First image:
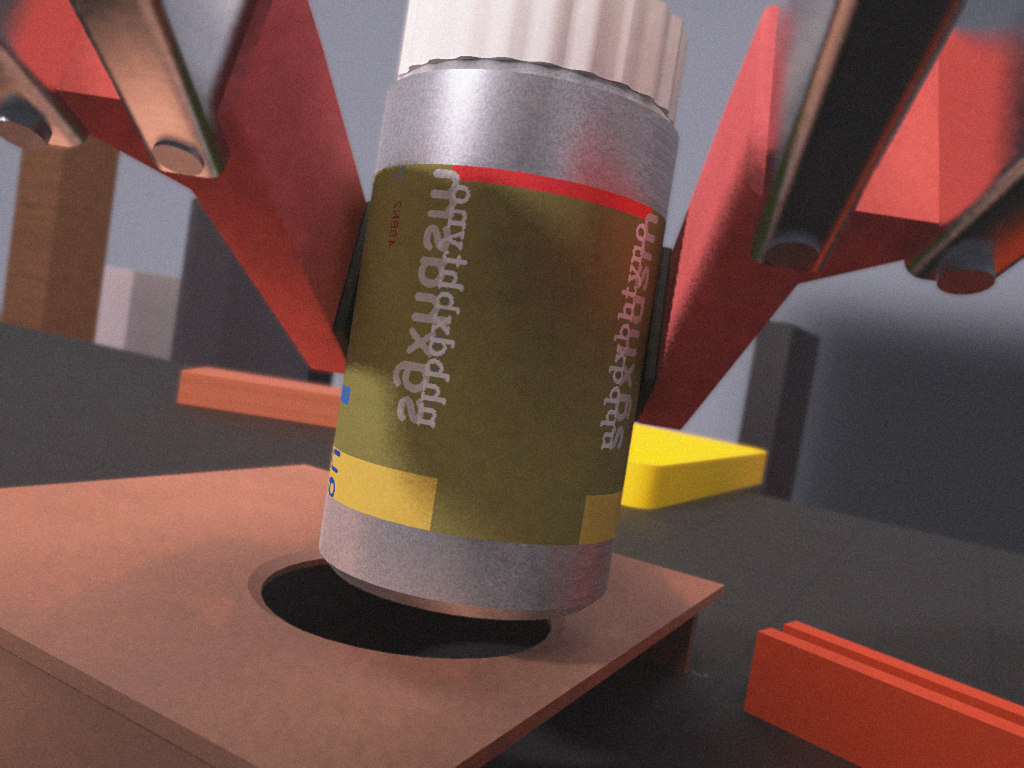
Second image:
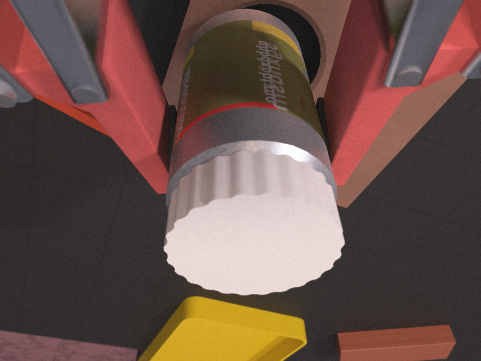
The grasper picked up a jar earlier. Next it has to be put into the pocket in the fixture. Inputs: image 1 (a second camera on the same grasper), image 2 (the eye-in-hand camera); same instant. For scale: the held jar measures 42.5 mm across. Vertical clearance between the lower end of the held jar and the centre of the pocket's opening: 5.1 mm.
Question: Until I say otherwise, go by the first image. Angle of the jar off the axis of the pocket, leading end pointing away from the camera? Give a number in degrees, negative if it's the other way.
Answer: -1
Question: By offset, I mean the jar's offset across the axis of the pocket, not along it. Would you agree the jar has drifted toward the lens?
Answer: Yes
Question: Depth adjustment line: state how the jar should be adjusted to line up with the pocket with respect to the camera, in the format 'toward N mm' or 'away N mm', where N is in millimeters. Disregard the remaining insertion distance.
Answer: away 4 mm
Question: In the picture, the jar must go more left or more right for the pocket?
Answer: More left
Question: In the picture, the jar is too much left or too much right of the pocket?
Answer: Too much right
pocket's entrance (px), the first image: (410, 593)
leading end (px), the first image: (462, 575)
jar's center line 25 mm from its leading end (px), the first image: (488, 408)
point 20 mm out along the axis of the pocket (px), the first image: (430, 465)
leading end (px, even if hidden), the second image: (243, 64)
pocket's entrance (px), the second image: (263, 63)
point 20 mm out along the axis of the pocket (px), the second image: (266, 92)
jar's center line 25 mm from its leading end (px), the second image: (245, 105)
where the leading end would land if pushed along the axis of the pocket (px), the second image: (243, 57)
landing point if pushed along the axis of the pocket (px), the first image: (456, 608)
